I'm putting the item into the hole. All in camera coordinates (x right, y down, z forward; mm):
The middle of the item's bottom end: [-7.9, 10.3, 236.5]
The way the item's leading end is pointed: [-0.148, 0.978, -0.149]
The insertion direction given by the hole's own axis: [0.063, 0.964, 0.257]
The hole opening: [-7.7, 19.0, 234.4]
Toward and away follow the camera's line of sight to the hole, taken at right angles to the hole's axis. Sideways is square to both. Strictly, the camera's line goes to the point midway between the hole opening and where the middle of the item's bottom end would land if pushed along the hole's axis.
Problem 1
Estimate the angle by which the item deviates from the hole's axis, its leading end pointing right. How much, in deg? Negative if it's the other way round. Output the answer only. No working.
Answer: -13
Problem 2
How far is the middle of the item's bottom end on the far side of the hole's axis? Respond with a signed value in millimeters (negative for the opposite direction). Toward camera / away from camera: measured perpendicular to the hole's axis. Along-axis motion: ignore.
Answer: 4.2
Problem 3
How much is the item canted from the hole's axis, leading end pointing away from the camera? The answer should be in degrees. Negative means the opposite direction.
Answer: -23
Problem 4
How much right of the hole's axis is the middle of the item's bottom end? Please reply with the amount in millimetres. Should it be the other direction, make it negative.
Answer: 0.5
